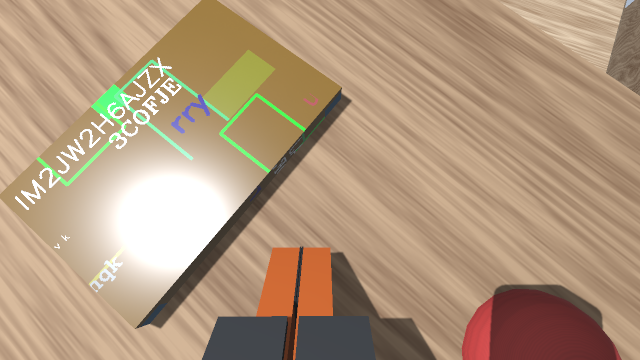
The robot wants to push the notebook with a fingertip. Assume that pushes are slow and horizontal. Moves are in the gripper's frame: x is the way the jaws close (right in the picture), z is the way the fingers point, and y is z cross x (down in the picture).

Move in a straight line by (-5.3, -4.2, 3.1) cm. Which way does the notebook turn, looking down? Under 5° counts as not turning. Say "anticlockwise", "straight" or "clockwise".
straight
